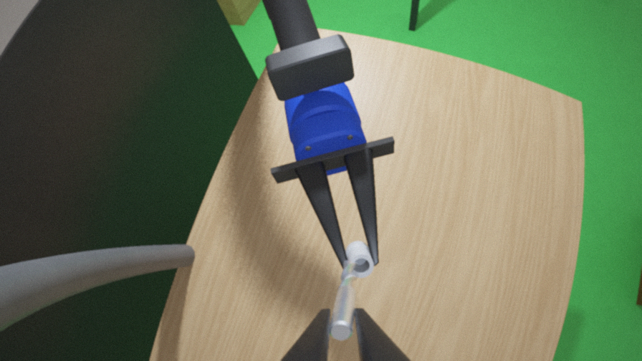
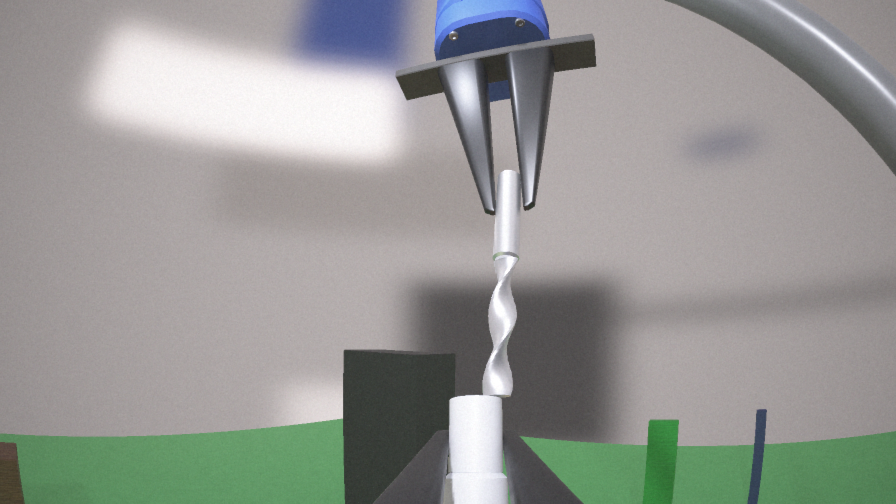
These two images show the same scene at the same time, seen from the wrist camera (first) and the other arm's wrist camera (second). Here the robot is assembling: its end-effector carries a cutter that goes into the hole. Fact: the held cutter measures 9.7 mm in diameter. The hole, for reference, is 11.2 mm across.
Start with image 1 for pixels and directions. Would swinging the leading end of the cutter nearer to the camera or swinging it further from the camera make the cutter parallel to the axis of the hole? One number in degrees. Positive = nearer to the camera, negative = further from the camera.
-1
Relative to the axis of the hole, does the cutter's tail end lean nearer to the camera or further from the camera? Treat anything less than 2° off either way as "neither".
neither
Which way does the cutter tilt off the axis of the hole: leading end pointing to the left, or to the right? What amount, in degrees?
Right, 6°
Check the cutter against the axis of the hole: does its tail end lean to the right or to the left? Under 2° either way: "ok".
Left
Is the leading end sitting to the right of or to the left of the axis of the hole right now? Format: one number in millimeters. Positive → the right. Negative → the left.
-7
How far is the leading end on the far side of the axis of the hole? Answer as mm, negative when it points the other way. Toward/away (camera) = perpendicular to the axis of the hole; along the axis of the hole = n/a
-3
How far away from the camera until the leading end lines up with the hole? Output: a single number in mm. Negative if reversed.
3
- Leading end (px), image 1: x=350, y=263
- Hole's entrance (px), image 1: x=361, y=266
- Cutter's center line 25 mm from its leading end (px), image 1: x=349, y=277
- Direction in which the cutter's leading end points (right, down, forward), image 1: [0.14, -0.05, 0.99]
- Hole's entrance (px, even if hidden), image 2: x=475, y=400
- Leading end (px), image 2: x=496, y=396
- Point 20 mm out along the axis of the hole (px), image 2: x=475, y=341
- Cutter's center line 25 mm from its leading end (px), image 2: x=502, y=322
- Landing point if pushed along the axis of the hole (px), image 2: x=496, y=397
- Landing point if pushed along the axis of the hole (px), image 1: x=350, y=263
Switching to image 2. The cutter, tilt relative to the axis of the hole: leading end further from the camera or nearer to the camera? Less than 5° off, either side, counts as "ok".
ok
